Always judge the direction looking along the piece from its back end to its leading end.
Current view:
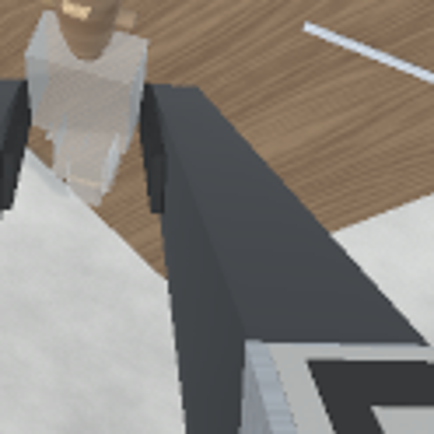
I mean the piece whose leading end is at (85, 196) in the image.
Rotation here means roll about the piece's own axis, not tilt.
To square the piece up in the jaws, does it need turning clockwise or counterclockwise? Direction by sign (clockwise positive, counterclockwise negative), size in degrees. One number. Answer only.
-17.4
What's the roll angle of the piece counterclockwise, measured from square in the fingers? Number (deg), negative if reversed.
-17.4
